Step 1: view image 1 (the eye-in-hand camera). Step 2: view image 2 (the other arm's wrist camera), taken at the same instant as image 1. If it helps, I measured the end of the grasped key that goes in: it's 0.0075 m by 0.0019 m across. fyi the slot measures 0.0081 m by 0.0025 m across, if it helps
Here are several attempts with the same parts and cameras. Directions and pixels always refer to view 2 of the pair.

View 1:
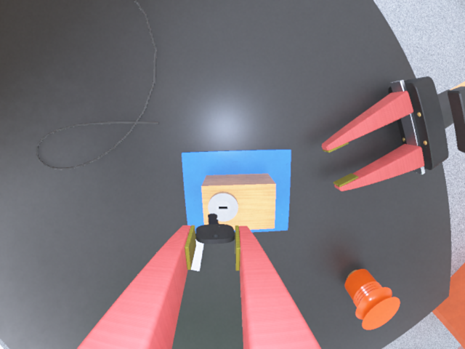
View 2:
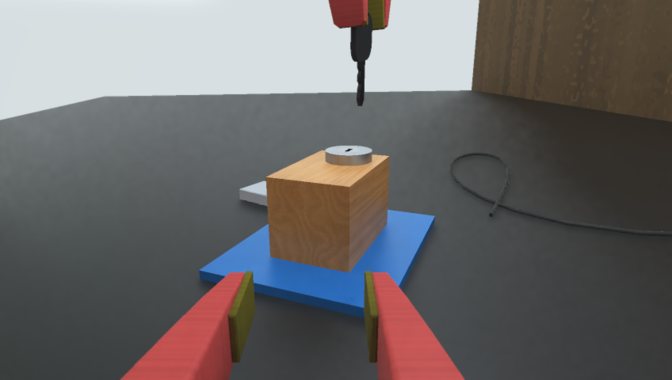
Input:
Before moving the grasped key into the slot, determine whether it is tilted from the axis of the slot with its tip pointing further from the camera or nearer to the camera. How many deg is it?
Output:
further, 7°
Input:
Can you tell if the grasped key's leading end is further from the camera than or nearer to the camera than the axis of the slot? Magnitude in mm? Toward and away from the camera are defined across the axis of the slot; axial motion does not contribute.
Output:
further, 5.8 mm
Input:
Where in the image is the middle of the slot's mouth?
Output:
[348, 150]
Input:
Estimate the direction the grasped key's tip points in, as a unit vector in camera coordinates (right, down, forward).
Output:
[0.00, 0.91, 0.40]

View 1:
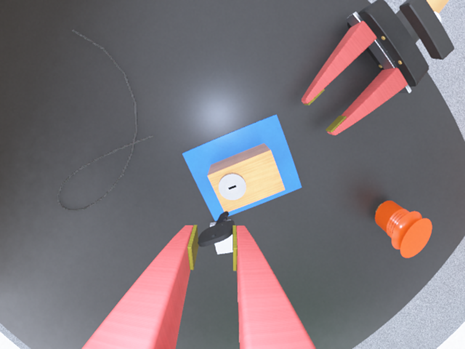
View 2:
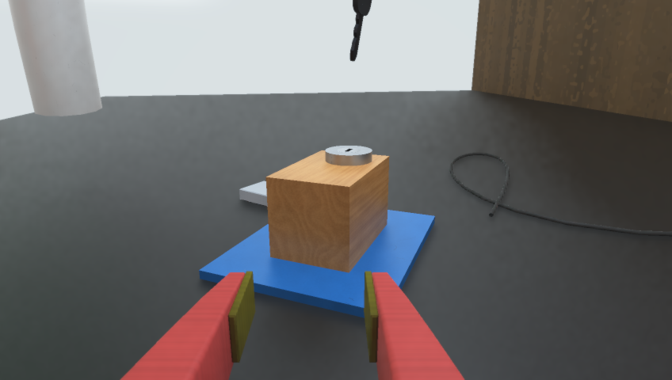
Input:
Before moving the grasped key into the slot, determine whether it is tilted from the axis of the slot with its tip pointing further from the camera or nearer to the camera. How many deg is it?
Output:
nearer, 3°
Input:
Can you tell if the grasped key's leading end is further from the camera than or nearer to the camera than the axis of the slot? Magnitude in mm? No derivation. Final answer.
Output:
further, 6.6 mm
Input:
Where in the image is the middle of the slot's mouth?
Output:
[348, 150]
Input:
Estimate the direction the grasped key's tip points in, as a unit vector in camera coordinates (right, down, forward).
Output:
[-0.16, 0.96, 0.24]
